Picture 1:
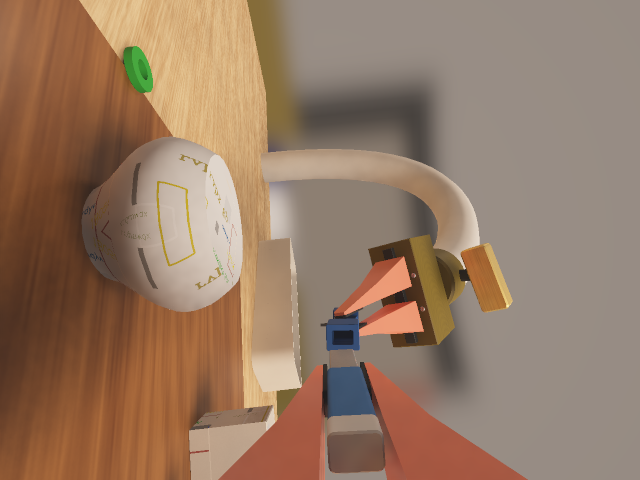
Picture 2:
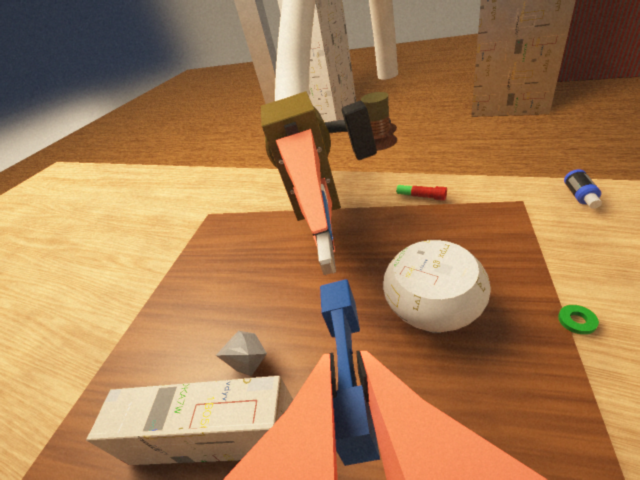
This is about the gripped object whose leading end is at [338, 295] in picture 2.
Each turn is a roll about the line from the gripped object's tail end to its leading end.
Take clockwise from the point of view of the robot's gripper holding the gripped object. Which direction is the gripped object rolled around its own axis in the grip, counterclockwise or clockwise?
counterclockwise

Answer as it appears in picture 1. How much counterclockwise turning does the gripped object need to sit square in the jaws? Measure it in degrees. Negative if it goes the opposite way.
12.0

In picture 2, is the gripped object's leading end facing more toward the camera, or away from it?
away

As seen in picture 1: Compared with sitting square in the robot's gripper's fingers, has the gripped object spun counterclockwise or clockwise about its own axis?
clockwise
